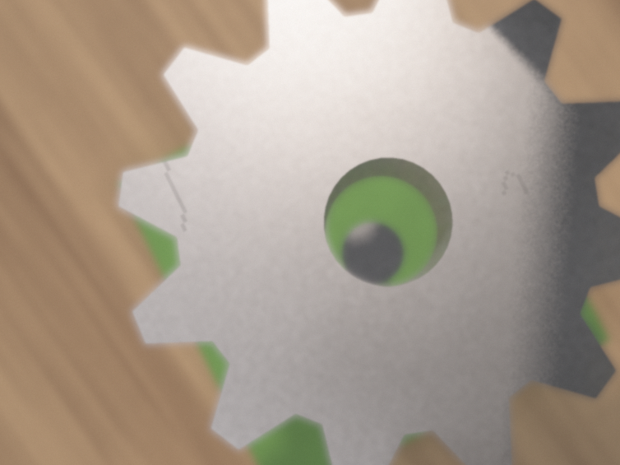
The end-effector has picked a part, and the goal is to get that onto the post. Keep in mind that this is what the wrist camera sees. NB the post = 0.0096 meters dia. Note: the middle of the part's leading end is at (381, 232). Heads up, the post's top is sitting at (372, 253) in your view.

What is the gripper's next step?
Move the part 0.10 cm toward the bottom of the picture. Then slide it straight on.
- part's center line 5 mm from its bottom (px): (384, 227)
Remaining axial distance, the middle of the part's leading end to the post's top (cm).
Can't tell exactly when looking along the axis: about 2.50 to 3.60 cm. A look from the side would help.
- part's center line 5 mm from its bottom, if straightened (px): (382, 228)
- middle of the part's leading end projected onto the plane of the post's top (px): (374, 246)
